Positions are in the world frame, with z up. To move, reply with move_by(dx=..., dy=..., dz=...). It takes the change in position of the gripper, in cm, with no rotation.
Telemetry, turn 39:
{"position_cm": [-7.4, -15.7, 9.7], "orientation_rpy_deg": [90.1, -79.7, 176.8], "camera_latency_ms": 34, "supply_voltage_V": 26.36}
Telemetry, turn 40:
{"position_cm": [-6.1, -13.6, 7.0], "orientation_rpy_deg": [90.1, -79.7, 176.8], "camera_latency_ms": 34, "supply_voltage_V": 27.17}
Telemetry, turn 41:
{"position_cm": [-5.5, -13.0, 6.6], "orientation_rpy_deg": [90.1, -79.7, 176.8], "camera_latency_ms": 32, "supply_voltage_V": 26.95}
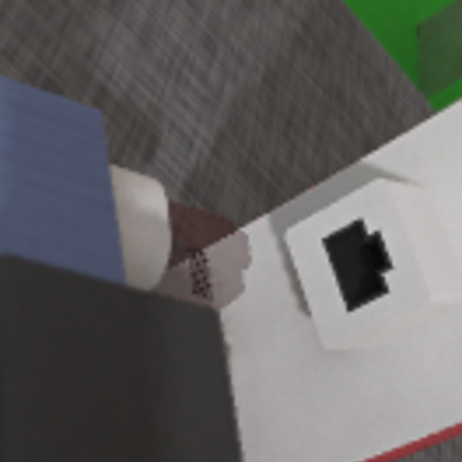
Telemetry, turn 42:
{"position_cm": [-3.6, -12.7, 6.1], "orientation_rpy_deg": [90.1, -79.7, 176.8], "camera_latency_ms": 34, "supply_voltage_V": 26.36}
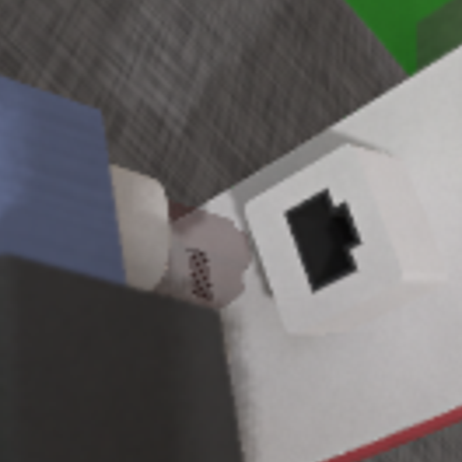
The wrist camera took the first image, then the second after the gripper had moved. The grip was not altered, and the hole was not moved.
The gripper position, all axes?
[-3.6, -12.7, 6.1]

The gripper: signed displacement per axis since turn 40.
[2.5, 0.9, -0.9]

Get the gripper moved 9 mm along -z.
move_by(dx=0.0, dy=0.0, dz=-0.9)
